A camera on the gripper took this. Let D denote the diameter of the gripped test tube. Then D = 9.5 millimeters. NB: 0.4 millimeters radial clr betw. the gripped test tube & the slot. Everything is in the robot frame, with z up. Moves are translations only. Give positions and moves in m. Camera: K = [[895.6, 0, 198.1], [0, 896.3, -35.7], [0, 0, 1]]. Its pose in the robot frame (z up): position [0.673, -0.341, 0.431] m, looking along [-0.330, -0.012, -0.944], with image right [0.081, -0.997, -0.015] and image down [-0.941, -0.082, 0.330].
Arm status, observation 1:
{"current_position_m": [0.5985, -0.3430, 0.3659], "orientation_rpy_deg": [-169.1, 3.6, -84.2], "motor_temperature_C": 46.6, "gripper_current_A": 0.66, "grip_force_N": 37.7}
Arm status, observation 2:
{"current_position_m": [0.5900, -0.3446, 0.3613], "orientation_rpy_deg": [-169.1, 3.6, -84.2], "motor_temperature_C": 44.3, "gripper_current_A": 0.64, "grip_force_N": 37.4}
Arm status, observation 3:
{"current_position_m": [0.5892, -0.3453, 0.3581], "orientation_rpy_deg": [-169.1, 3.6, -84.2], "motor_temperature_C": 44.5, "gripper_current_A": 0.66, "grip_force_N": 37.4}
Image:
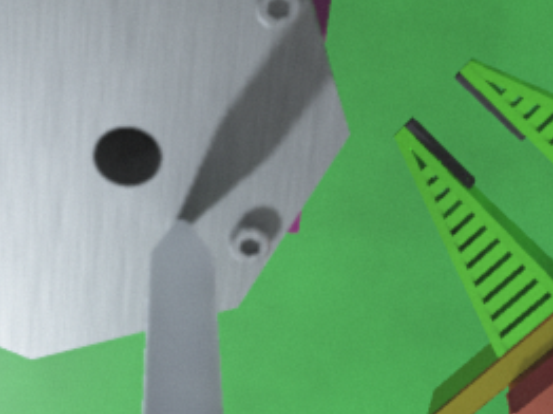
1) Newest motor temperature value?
44.5 C
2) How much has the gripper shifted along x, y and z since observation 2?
[-0.0008, -0.0007, -0.0032]
